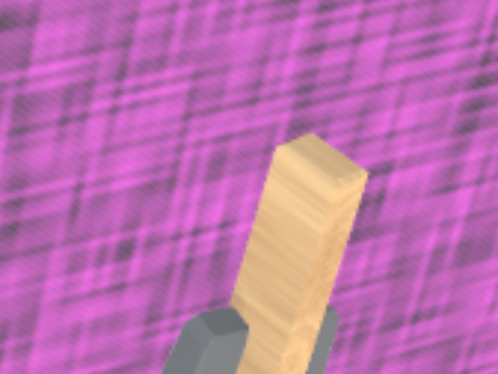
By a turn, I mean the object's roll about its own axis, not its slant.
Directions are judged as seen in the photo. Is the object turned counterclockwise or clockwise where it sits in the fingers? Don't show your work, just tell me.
counterclockwise
